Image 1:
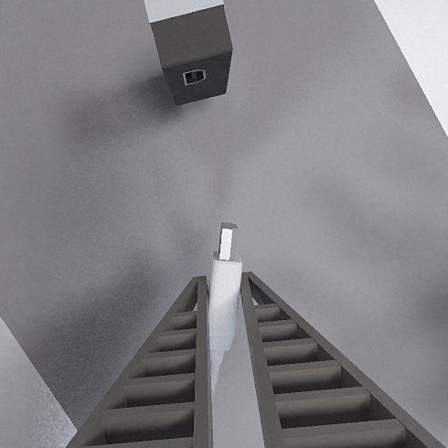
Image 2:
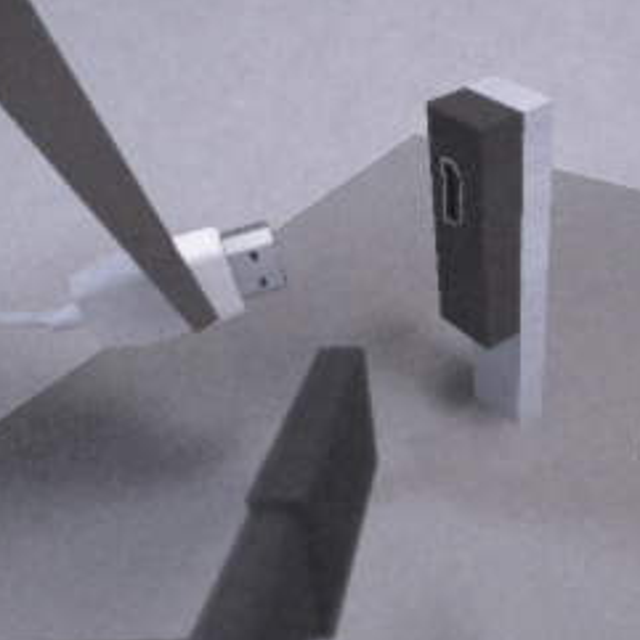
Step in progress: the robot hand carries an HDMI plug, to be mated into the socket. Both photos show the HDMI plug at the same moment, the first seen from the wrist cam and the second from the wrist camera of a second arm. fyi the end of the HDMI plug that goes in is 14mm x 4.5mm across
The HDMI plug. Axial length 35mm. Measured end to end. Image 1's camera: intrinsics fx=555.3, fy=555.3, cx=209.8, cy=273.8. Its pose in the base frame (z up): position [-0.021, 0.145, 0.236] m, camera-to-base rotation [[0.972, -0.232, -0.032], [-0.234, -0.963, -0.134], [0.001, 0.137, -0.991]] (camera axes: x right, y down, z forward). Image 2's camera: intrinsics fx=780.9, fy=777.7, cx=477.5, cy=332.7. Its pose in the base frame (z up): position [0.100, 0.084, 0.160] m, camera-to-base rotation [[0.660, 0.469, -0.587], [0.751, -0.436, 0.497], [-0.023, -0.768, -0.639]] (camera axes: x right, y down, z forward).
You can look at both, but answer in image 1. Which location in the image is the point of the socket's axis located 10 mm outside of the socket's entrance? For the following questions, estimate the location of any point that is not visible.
[203, 112]

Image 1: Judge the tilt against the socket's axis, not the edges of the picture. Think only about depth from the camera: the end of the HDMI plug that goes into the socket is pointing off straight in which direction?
Toward the camera

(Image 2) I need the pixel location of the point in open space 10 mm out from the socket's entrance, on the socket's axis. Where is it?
[416, 210]

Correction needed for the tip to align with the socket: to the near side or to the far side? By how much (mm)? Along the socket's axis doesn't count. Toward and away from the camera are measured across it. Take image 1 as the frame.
far side, 3.3 mm

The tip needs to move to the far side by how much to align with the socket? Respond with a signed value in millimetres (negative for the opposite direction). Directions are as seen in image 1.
3.3

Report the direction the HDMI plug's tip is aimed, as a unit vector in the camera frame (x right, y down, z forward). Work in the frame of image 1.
[0.09, -0.98, -0.20]

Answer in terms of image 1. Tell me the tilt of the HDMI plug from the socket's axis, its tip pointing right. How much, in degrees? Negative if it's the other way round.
19

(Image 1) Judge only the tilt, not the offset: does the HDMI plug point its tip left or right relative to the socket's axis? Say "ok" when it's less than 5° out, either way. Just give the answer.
right

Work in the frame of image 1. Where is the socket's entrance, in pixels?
[194, 77]

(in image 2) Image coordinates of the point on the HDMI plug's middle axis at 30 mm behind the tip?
[114, 304]

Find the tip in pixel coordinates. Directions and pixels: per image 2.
[278, 256]

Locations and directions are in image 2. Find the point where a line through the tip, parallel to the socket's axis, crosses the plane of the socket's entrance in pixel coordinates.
[451, 180]

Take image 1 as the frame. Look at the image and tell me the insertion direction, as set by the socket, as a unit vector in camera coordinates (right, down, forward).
[-0.23, -0.96, -0.13]

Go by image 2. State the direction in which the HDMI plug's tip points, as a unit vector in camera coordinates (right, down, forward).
[0.92, -0.31, 0.24]

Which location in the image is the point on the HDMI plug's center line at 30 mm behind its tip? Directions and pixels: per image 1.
[219, 326]

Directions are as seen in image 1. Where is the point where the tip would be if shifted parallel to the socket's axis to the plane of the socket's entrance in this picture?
[194, 74]

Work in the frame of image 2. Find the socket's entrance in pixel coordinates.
[452, 194]

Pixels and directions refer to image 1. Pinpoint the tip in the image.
[229, 225]

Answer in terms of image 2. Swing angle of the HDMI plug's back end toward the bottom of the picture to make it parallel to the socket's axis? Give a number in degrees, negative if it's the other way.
8

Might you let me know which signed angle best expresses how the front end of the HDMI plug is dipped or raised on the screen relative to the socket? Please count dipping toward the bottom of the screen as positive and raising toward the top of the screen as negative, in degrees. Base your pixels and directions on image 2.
+8°
